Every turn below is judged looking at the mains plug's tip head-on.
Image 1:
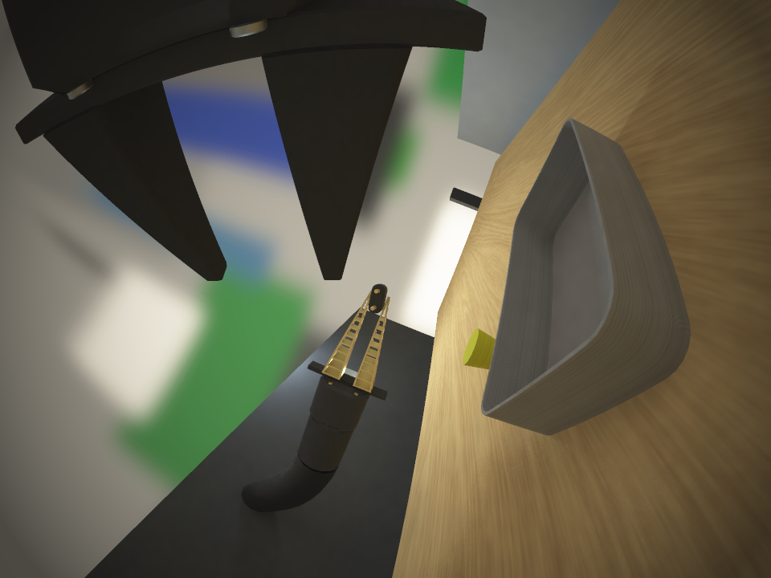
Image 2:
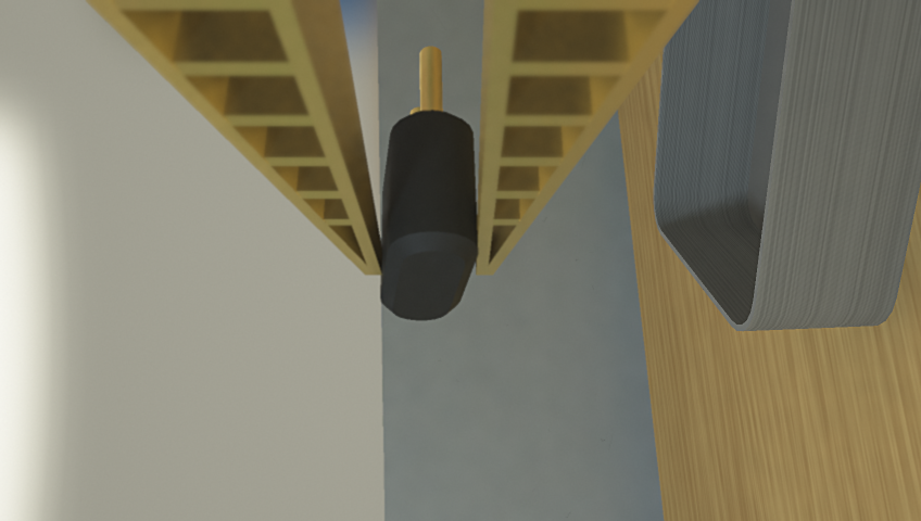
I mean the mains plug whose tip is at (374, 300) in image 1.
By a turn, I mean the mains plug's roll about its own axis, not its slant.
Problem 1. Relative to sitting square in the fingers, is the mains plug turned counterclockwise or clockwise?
counterclockwise

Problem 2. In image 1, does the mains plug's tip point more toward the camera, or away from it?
toward
